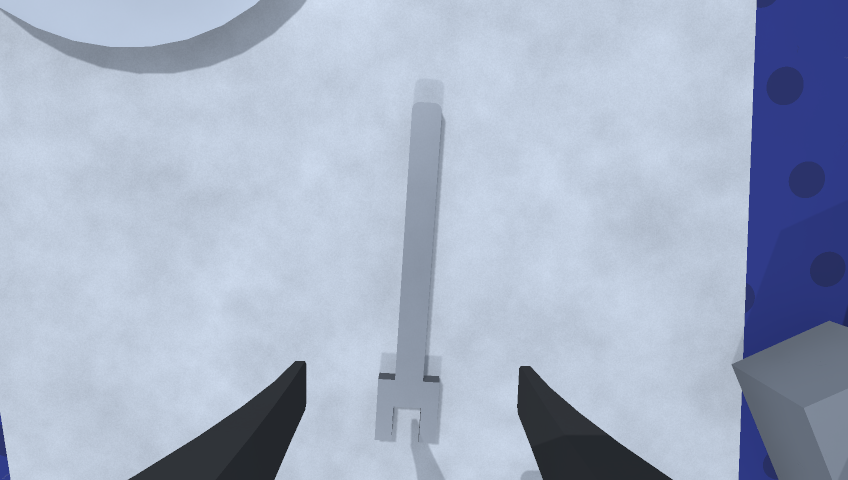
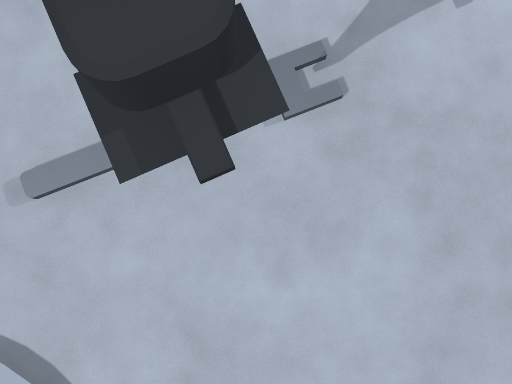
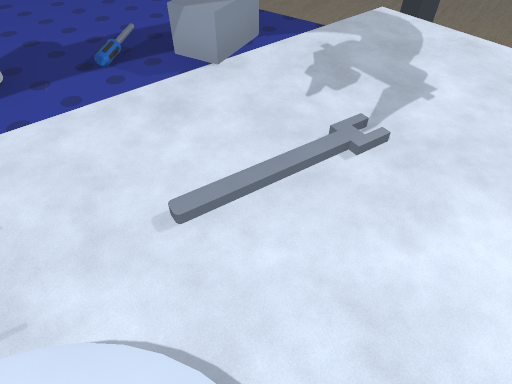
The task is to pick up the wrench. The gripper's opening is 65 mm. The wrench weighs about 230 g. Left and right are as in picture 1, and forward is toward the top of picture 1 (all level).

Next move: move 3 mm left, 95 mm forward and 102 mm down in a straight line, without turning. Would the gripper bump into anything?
No.
